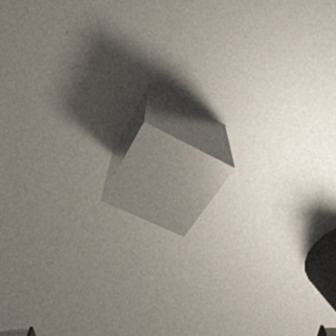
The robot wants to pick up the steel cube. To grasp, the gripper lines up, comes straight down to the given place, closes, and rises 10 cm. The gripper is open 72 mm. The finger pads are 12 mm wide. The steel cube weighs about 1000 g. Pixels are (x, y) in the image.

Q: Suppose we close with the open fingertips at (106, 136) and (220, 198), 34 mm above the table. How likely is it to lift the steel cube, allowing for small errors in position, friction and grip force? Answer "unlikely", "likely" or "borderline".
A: likely
